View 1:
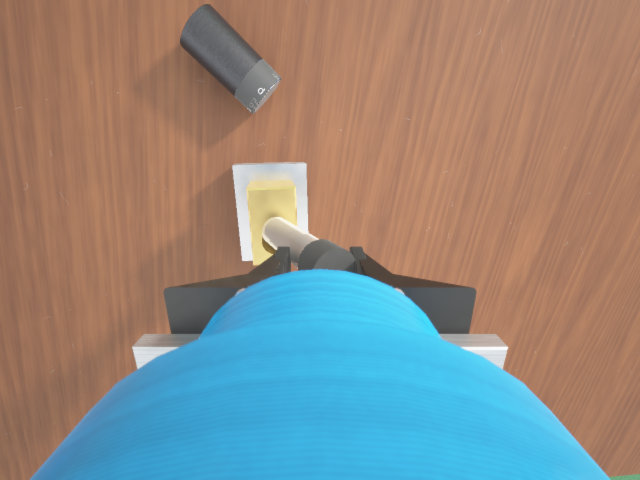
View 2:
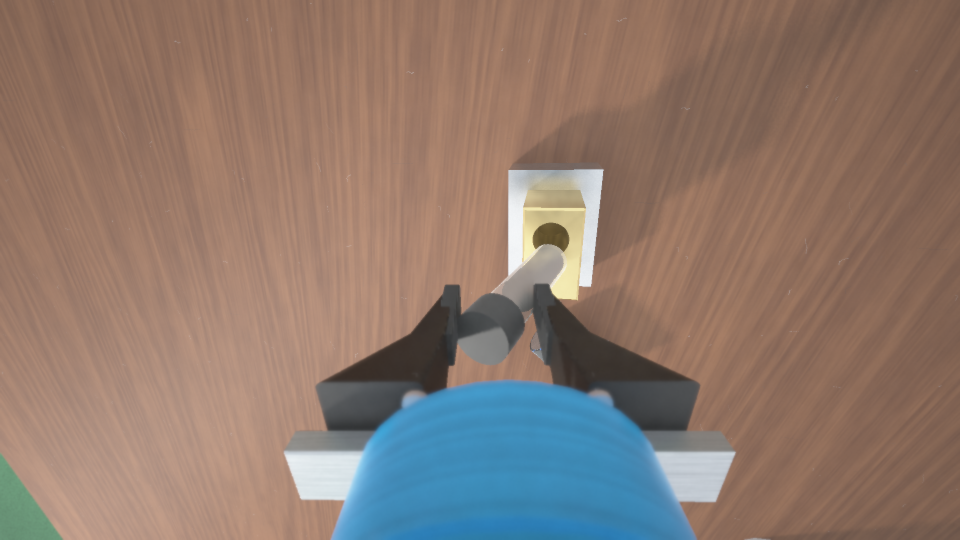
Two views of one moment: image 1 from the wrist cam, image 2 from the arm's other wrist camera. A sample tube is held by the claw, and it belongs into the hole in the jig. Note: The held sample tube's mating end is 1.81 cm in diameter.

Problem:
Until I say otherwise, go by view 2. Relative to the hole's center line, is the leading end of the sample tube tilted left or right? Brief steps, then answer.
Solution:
Leading end at [550, 260]
50 mm back along its center line: [510, 304]
If it were straight, that would be at [549, 309]
The difference has a component of 39.1 px left
At about 2.51 px/mm, that's 39.1 / 2.51 = 15.6 mm
Its rear end leans asin(15.6 / 50) = 18° that way, so its leading end points right
Answer: Right
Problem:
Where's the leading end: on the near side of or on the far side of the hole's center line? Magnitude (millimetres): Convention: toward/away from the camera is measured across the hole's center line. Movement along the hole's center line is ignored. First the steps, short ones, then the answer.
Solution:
View 2: leading end at [550, 260], hole at [550, 240]
View 1: leading end at [275, 230], hole at [276, 241]
Let g be the gap along the axis, d the offset away from view 2's camera, and s the offset to the right in view 2
s ≈ -0.1 mm
In view 2 it looks 10.4 mm out along the axis: 0.34 g + 0.94 d = 10.4
In view 1 it looks -7.1 mm out along the axis: 0.31 g - 0.95 d + 0.03 s = -7.1
Solving: g = 5.2 mm, d = 9.2 mm
Answer: 9.2 mm to the far side
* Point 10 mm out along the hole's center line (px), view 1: [276, 246]
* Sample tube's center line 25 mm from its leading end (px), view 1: [289, 240]
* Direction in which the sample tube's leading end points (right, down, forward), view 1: [-0.46, -0.26, 0.85]
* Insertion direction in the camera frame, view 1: [-0.16, -0.30, 0.94]
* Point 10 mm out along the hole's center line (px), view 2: [550, 246]
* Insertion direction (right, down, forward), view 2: [0.18, -0.42, 0.89]
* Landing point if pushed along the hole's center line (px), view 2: [550, 256]
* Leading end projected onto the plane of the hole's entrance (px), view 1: [275, 228]
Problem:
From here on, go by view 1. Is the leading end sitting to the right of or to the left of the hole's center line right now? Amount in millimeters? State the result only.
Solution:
0.1 mm left
